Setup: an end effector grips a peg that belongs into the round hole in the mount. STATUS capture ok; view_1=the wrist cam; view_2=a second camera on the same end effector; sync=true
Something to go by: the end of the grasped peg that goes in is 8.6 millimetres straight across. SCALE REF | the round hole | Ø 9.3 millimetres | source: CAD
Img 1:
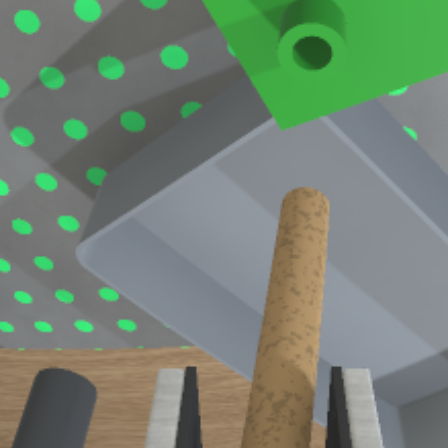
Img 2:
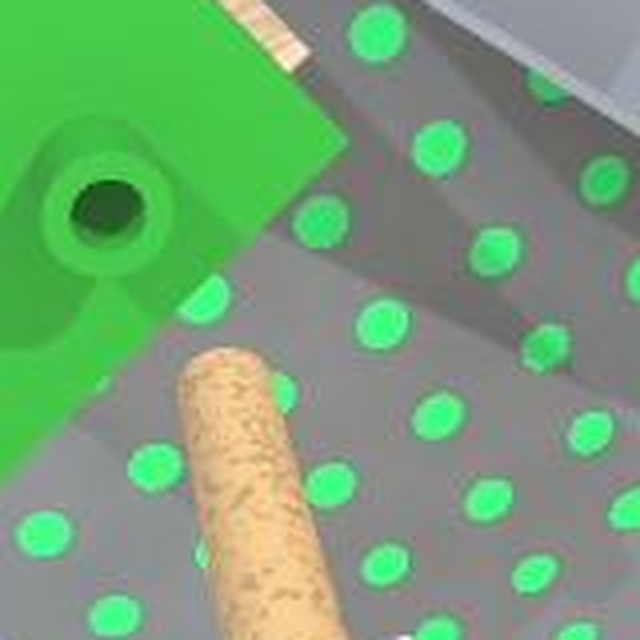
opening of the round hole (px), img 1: [312, 53]
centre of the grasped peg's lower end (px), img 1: [305, 206]
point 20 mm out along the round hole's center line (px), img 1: [309, 104]
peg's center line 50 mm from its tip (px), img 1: [276, 437]
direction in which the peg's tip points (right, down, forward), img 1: [0.12, -0.45, 0.88]
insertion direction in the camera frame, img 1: [0.09, -0.55, 0.83]
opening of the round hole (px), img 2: [108, 215]
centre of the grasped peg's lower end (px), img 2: [224, 388]
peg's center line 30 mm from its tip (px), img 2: [276, 609]
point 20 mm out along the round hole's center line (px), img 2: [136, 286]
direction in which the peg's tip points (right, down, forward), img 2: [-0.18, -0.38, 0.91]
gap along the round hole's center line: 46.3 mm
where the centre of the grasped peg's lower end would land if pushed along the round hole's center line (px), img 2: [137, 201]
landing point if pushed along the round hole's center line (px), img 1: [313, 67]

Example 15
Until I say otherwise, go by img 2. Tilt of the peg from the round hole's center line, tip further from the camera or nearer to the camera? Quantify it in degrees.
nearer, 1.4°

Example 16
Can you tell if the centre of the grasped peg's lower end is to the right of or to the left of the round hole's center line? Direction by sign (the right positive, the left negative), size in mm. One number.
+3.9

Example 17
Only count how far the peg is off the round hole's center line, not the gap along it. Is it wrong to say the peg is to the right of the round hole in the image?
No

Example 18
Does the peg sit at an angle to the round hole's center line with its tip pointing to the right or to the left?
right

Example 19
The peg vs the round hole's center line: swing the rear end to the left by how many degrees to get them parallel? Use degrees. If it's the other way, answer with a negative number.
-6.7

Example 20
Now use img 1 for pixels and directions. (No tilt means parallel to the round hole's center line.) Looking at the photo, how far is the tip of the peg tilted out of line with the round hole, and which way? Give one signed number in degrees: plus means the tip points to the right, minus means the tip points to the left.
1.9°

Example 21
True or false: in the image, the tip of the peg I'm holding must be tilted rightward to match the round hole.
False
